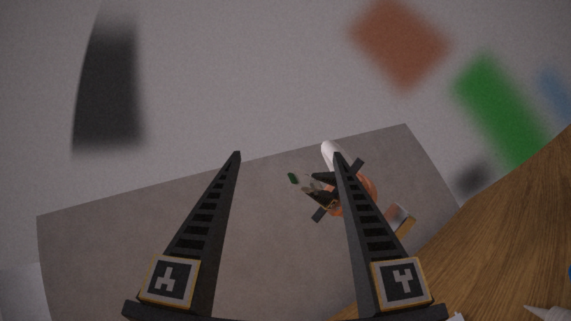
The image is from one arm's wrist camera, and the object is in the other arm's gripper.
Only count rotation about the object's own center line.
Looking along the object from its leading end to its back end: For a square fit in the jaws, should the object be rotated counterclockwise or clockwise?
counterclockwise
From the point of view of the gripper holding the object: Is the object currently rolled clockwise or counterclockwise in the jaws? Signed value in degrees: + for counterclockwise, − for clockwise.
20.5
